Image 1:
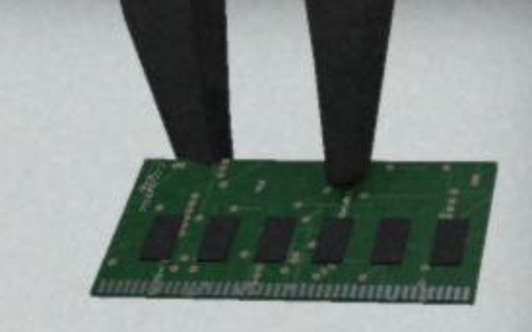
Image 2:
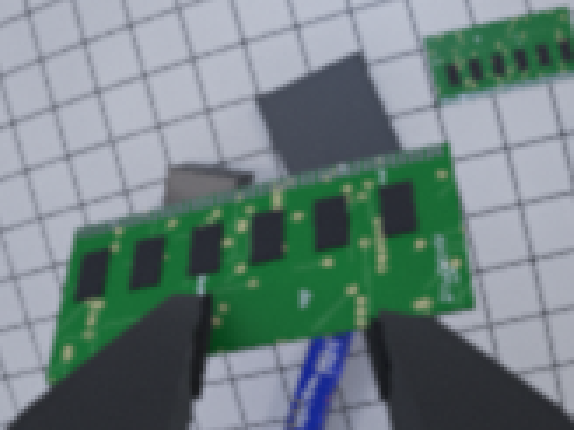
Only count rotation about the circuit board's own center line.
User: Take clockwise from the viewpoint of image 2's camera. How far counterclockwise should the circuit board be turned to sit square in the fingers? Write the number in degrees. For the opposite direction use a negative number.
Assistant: -20
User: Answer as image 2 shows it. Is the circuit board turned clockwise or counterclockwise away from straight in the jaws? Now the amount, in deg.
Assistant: Counterclockwise, 20 degrees
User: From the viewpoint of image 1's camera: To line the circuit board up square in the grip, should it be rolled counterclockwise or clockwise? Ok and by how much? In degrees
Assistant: Counterclockwise, 20 degrees
